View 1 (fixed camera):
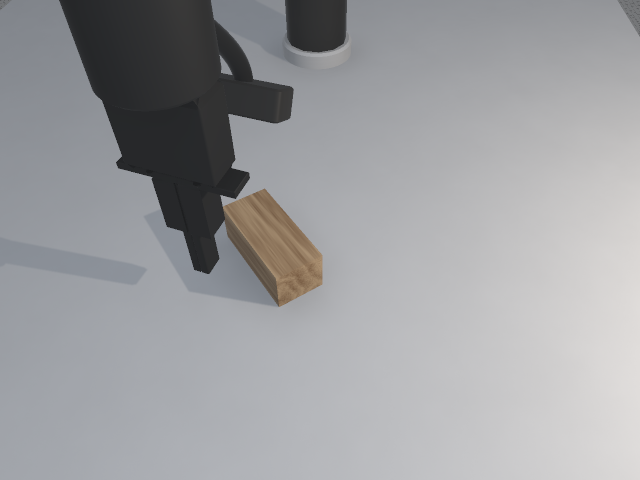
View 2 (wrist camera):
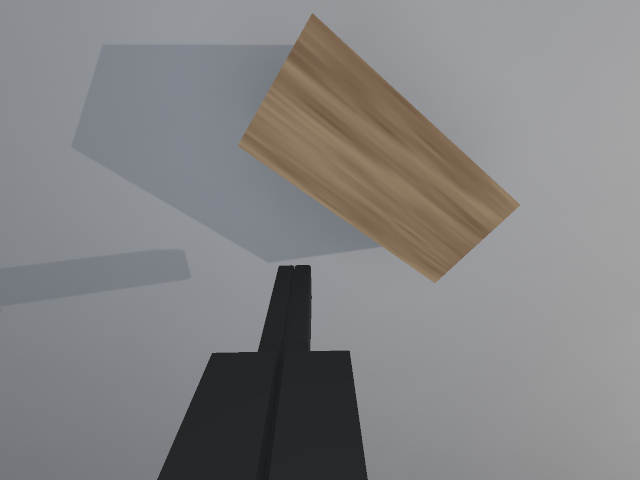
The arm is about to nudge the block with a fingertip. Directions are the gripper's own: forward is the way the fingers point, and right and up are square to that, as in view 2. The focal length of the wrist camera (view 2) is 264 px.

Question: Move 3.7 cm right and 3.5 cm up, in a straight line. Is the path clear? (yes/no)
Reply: no
